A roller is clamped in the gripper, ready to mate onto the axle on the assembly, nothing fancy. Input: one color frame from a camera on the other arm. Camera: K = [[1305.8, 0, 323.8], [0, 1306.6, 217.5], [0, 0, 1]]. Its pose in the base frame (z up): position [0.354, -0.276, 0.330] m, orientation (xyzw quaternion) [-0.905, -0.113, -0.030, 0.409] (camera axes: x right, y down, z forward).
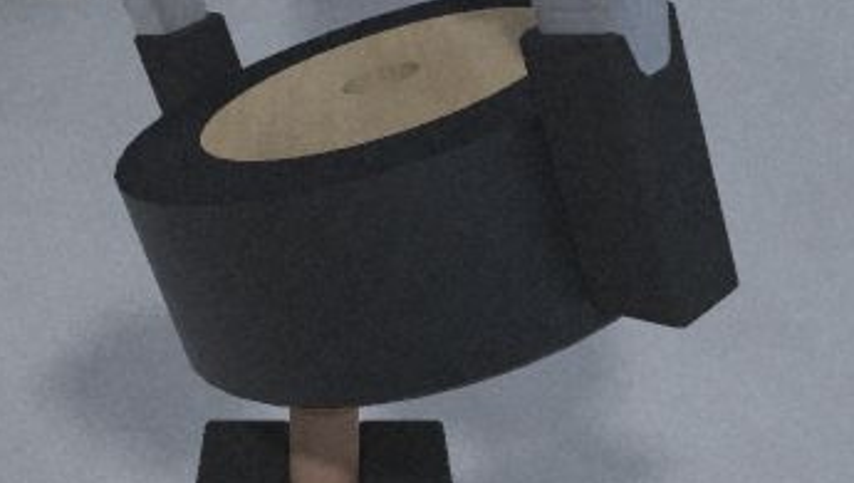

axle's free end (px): (324, 403)
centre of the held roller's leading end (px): (439, 262)
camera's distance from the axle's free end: 14.2 cm
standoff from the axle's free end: 16.5 mm
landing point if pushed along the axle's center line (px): (436, 411)
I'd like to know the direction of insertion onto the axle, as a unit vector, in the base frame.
[0.21, -0.42, -0.88]
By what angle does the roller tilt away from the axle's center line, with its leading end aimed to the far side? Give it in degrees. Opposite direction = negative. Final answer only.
+6.5
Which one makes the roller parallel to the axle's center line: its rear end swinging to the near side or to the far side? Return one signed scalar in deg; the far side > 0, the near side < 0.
+6.5
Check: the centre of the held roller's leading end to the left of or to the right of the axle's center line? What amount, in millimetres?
right, 11.9 mm
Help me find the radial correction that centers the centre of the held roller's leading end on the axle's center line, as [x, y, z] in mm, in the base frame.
[-11.7, -0.3, -2.7]
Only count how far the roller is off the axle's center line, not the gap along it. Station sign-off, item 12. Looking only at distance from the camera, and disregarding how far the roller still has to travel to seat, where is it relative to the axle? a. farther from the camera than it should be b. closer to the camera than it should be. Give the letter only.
b
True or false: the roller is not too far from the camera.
True
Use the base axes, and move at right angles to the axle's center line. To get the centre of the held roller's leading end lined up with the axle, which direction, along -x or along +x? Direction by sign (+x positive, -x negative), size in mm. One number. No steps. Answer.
-11.7
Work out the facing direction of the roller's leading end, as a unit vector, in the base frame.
[0.49, -0.26, -0.83]
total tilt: 18.9 degrees
